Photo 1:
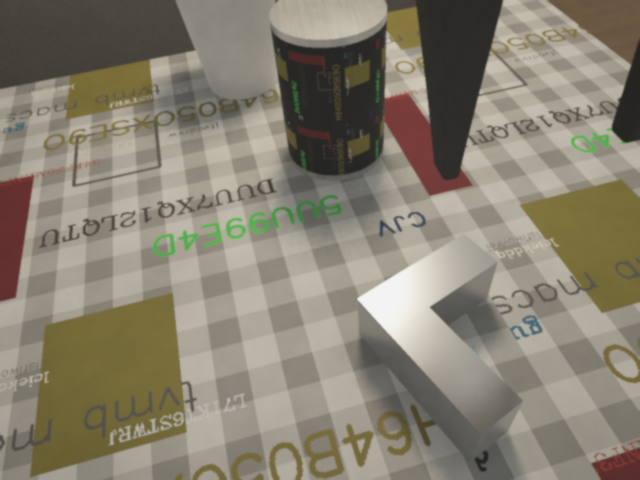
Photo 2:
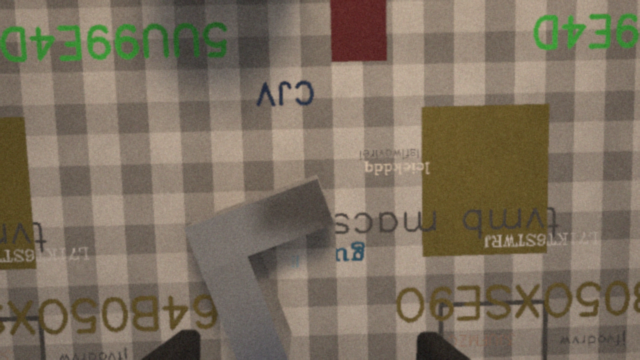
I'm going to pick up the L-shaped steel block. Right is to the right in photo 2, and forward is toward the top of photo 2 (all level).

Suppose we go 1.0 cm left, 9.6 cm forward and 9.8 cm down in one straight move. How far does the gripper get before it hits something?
All the way
